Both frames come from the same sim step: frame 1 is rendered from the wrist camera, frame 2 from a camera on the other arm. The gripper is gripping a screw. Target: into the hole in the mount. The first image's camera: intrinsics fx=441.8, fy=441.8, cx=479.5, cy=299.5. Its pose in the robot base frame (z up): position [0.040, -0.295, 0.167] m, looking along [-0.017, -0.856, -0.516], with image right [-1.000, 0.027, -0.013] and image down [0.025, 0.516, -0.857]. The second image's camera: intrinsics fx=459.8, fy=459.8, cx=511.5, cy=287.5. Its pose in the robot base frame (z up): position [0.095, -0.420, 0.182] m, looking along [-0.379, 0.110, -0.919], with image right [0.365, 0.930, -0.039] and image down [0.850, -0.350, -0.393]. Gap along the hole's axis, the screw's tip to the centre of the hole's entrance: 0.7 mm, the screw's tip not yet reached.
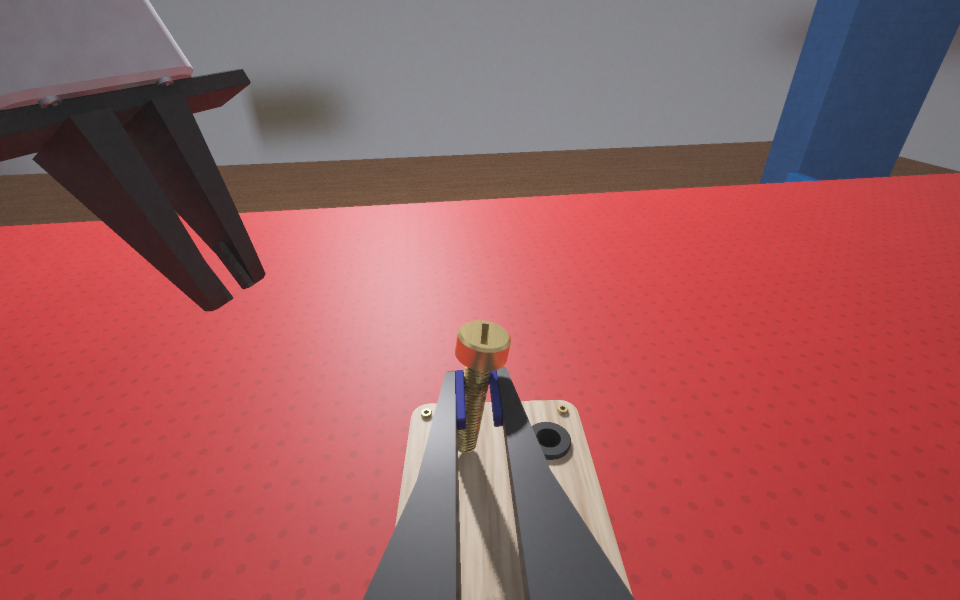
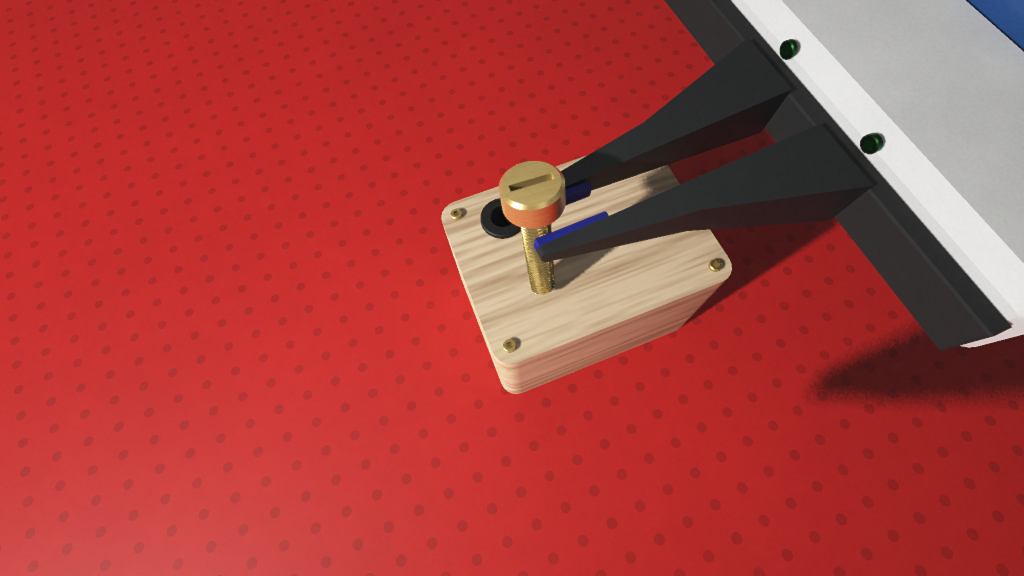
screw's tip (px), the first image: [464, 444]
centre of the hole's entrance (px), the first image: [548, 437]
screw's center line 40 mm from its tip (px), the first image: [482, 346]
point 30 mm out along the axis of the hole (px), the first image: [555, 368]
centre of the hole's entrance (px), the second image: [502, 216]
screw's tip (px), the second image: [542, 284]
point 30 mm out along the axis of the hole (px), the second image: [496, 157]
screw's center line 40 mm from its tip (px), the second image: [532, 195]
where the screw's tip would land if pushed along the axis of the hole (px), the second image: [542, 285]
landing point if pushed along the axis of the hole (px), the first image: [464, 445]
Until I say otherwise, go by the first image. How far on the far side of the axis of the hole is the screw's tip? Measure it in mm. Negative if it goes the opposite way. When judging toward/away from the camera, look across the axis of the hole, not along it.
-5
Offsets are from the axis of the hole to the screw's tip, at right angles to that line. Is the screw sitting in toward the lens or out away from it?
in
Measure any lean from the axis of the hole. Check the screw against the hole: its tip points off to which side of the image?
Left
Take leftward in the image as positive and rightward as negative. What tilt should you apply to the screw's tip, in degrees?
-9.0°
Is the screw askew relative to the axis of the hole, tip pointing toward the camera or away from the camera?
toward
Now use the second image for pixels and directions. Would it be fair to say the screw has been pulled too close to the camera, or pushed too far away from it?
pulled
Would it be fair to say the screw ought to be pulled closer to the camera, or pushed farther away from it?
pushed
